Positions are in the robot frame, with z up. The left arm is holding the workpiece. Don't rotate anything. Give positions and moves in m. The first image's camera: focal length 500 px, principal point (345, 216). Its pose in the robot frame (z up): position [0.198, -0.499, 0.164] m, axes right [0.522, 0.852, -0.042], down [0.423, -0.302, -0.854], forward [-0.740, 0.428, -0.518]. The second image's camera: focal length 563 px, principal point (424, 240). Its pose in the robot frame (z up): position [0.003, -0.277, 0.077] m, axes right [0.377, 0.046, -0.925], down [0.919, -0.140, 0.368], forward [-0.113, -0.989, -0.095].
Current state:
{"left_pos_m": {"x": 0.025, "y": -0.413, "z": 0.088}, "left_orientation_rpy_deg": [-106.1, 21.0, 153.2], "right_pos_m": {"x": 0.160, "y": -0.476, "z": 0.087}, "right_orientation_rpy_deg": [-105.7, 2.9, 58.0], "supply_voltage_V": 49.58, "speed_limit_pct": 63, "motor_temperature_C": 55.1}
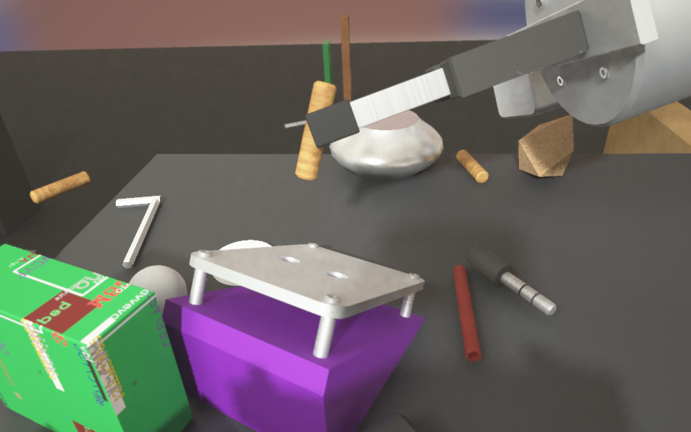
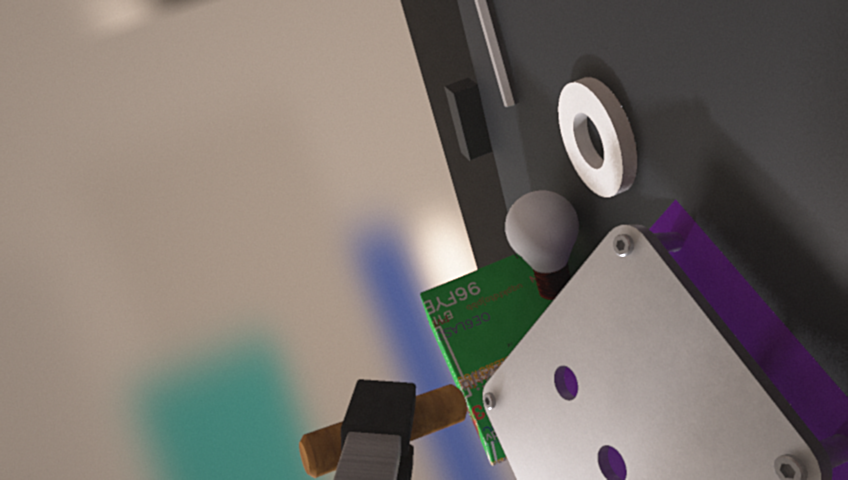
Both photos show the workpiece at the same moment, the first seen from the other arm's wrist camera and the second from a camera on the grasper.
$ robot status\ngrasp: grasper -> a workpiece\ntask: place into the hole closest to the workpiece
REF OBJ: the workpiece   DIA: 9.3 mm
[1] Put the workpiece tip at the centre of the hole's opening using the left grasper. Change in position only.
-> {"x": 0.009, "y": -0.016, "z": -0.030}

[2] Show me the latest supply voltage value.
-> 49.58 V
